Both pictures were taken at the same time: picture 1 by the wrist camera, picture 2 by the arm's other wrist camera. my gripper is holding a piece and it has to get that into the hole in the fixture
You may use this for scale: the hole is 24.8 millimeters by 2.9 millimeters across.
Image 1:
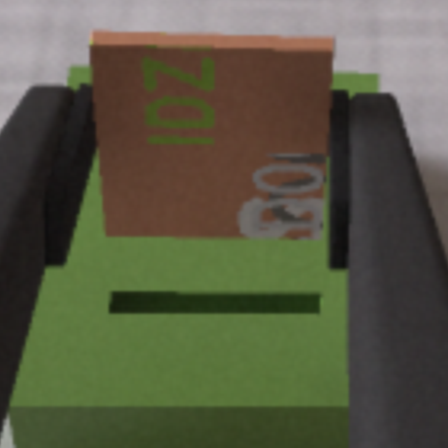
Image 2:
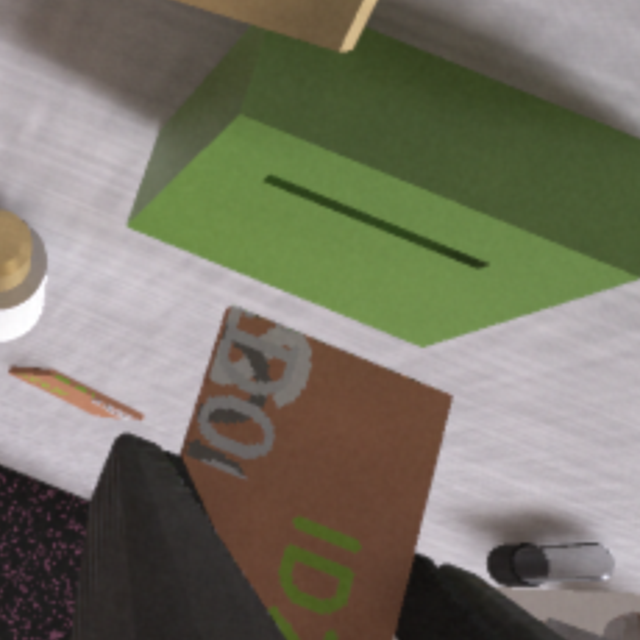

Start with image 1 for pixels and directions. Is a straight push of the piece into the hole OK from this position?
Yes. It's lined up and straight, so slide it straight in.

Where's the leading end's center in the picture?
[215, 231]

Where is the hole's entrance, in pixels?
[216, 302]

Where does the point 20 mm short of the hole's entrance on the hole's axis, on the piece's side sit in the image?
[214, 201]

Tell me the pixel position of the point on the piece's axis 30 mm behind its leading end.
[213, 54]

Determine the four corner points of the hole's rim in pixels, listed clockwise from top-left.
[111, 291], [321, 293], [320, 314], [108, 312]

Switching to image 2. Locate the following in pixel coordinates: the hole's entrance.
[375, 222]

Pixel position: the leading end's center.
[339, 350]

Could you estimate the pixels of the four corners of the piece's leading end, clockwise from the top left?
[226, 307], [232, 303], [453, 394], [444, 396]

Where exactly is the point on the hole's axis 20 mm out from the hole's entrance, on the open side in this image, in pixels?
[324, 404]

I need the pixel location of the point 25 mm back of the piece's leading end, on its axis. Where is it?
[268, 599]

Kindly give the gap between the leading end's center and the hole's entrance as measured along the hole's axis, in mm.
14.3 mm

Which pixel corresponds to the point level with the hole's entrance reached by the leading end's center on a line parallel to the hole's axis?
[374, 222]

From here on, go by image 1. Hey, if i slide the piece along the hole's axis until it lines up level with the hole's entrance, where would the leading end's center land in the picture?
[216, 302]
